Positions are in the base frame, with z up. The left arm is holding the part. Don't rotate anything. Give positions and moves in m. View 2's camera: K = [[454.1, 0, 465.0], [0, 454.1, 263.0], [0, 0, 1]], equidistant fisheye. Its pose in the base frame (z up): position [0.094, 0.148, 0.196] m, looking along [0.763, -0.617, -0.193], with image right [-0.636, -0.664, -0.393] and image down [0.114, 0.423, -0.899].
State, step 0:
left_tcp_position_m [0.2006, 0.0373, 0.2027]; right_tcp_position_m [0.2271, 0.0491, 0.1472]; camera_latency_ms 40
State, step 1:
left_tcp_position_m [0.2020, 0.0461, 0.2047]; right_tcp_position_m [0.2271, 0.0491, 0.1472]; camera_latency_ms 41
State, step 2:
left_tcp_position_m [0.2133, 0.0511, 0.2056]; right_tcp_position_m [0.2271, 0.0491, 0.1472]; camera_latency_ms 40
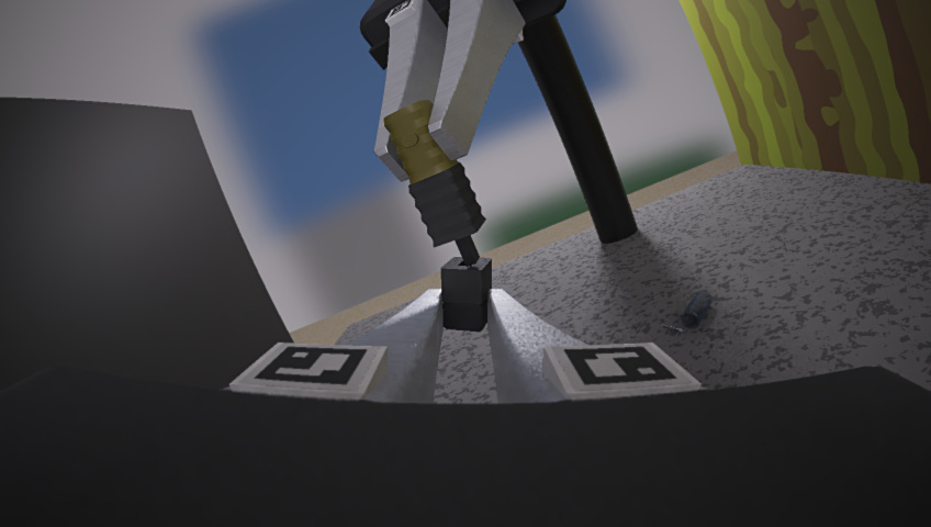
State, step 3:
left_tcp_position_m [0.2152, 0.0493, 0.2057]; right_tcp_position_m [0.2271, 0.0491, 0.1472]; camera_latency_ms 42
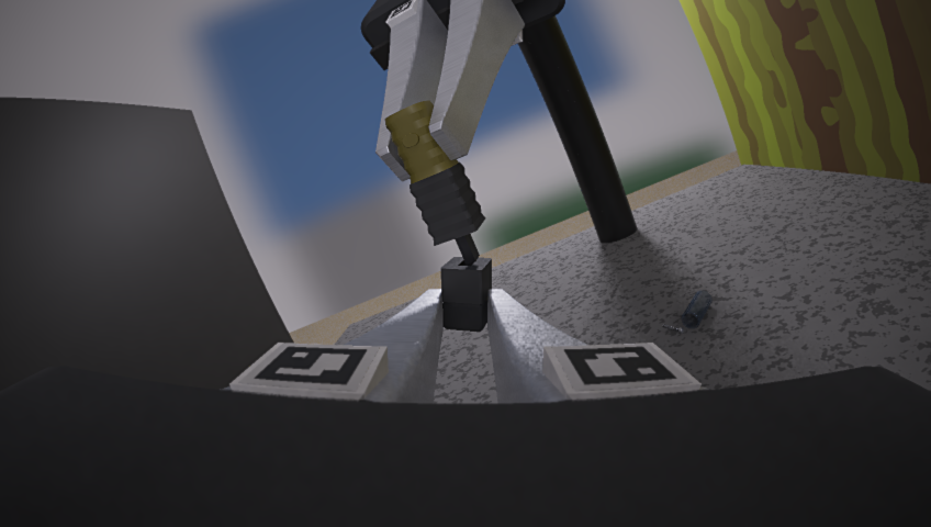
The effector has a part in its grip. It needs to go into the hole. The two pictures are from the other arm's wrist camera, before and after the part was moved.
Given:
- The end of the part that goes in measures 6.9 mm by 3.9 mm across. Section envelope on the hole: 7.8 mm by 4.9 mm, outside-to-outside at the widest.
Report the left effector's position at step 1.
[0.2020, 0.0461, 0.2047]

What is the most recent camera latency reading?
42 ms

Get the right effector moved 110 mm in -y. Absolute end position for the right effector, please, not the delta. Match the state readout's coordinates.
[0.2271, -0.0609, 0.1472]
